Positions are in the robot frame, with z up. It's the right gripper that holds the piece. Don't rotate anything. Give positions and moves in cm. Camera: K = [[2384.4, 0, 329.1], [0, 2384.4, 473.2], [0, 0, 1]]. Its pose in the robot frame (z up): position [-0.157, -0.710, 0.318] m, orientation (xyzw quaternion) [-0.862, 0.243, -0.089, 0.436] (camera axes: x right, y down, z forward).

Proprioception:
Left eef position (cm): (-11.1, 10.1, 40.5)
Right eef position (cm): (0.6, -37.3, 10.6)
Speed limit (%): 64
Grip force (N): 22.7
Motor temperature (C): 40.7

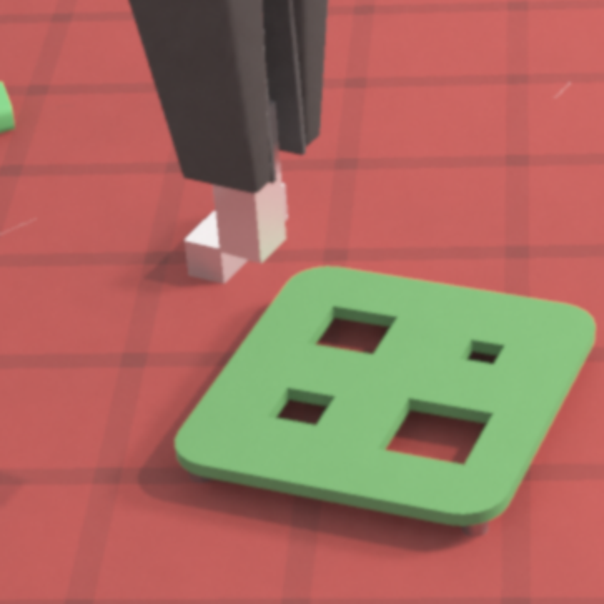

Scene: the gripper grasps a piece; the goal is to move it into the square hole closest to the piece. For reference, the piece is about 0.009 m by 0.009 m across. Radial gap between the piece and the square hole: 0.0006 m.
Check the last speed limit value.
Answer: 64%
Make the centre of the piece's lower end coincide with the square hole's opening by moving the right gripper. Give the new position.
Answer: (1.3, -37.3, 6.6)
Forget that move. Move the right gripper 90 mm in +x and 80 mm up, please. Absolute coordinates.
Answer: (9.6, -37.3, 18.6)
